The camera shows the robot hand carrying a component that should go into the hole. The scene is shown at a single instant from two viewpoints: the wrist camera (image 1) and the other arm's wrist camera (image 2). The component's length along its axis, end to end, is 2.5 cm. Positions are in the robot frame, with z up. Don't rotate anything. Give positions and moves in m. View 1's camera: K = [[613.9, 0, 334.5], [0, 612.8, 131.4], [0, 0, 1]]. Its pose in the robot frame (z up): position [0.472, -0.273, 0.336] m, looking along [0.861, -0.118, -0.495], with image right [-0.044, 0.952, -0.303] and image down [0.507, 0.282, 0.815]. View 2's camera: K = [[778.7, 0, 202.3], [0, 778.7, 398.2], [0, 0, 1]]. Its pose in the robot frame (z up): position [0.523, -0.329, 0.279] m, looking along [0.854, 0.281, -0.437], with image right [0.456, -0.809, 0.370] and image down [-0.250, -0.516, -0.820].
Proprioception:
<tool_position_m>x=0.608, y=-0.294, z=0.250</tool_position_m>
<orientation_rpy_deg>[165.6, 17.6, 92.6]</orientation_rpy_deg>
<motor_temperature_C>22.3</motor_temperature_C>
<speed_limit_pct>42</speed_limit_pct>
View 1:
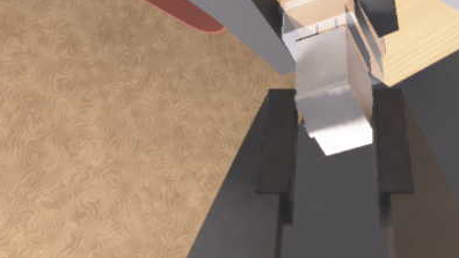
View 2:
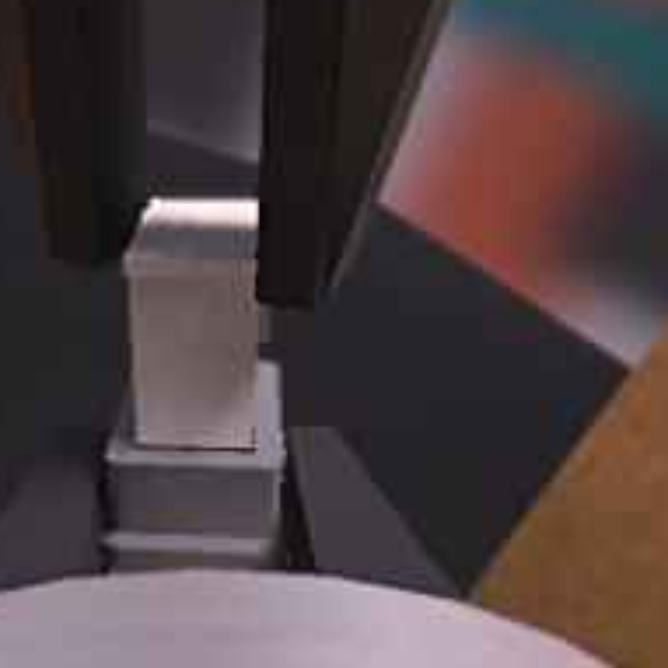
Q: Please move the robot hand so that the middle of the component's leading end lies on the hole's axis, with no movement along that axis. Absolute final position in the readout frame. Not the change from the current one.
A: x=0.608, y=-0.294, z=0.250
